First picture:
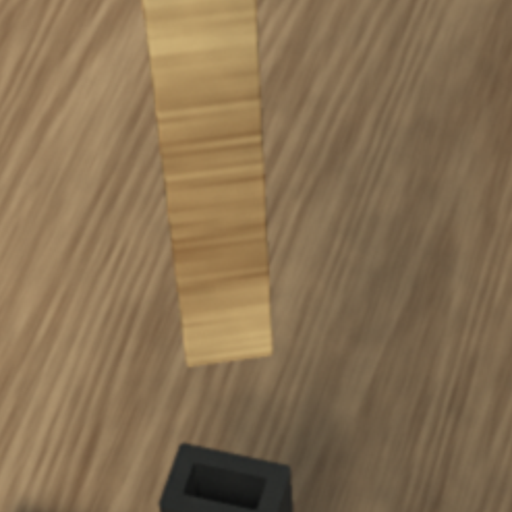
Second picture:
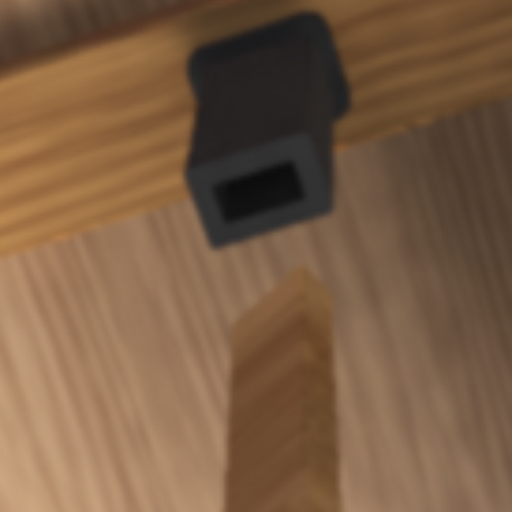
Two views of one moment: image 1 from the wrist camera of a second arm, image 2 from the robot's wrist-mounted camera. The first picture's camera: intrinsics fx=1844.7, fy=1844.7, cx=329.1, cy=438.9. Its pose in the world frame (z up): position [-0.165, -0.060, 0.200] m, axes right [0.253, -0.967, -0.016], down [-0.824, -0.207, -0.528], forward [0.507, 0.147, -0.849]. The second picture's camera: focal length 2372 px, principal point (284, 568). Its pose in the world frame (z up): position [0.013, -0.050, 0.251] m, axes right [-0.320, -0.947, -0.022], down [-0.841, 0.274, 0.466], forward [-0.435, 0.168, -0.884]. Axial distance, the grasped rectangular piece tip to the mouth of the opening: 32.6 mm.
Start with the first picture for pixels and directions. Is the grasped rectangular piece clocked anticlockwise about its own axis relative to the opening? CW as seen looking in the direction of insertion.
Yes
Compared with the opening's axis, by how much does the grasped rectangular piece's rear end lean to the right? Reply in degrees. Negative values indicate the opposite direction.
+1
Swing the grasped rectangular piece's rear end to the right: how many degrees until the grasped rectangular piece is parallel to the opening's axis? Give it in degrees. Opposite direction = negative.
-1
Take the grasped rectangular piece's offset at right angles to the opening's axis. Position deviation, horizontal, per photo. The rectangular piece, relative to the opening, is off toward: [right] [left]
Right
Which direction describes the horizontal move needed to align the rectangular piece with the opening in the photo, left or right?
Left
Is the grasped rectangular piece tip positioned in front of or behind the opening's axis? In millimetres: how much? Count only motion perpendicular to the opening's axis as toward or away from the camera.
In front, 2.4 mm
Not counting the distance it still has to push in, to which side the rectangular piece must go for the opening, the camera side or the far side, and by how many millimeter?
To the far side, 2.4 mm.
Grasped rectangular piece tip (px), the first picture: (227, 343)
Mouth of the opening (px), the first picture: (224, 486)
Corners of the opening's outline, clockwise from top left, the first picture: (193, 462), (267, 478), (256, 510), (182, 494)
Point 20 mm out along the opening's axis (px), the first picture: (213, 393)
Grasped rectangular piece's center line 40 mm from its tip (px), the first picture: (204, 78)
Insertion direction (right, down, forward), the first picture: [0.02, 0.53, 0.85]
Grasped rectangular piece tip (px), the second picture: (281, 310)
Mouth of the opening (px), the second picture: (258, 192)
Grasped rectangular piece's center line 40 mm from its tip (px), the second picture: (281, 501)
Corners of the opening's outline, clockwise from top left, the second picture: (210, 185), (293, 159), (307, 198), (224, 225)
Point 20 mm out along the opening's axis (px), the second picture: (252, 258)
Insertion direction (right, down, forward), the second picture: [0.02, -0.47, 0.88]
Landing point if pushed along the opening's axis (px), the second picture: (288, 196)
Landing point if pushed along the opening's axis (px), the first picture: (244, 501)
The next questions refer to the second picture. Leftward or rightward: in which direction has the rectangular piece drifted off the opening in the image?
Rightward
